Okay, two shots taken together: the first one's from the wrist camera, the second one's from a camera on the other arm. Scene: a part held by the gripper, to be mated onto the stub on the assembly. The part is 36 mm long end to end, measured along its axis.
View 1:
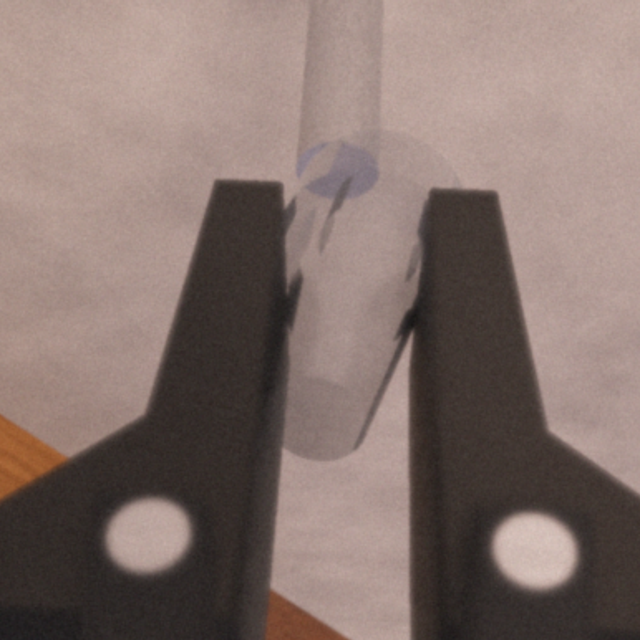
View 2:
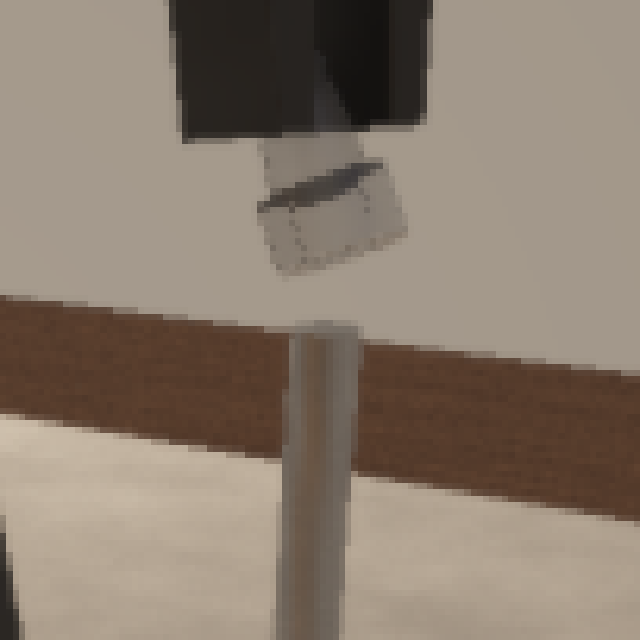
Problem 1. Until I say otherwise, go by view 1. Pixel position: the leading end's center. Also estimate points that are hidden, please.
(381, 212)
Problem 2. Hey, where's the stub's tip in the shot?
(337, 171)
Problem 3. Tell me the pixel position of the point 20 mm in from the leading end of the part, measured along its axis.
(350, 309)
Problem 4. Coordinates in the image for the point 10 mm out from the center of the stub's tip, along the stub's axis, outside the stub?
(333, 244)
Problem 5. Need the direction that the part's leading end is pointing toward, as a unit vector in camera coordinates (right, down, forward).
[0.15, -0.56, 0.82]
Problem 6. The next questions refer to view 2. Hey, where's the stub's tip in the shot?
(326, 327)
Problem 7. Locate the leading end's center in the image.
(343, 255)
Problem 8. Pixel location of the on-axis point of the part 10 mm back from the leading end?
(320, 184)
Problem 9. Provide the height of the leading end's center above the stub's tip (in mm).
8.7
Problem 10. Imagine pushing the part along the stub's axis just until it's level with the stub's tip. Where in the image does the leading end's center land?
(339, 319)
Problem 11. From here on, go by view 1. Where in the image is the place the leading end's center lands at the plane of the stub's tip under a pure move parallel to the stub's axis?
(382, 149)
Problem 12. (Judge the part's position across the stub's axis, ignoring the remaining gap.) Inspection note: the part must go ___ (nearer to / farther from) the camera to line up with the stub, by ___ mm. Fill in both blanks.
Farther from, 3.7 mm
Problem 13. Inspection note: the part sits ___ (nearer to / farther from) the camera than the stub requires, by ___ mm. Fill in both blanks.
Nearer to, 3.7 mm
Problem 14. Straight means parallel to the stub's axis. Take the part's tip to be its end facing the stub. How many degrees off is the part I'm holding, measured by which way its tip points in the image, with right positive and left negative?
7°
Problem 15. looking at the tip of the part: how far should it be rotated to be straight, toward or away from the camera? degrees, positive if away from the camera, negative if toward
-25°
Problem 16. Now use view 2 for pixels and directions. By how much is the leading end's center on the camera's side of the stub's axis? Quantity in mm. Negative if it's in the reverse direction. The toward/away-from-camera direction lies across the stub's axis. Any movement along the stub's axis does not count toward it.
-5.8
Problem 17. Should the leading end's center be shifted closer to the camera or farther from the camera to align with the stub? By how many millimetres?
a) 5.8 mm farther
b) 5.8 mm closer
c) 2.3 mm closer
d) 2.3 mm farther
b
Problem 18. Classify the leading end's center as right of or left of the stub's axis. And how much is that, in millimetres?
1.6 mm right
